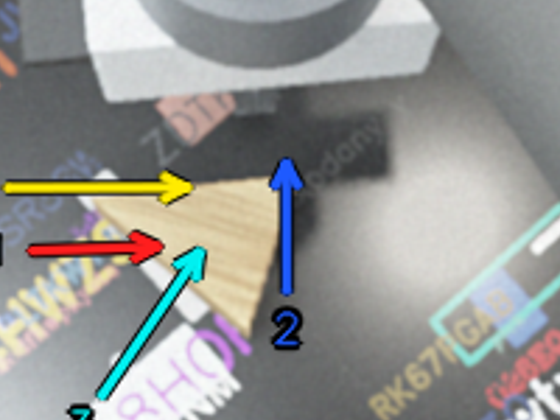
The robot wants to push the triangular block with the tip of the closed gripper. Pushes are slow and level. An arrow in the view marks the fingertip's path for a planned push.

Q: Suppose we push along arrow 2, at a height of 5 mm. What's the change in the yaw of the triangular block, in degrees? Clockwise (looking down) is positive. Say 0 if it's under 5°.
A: -15
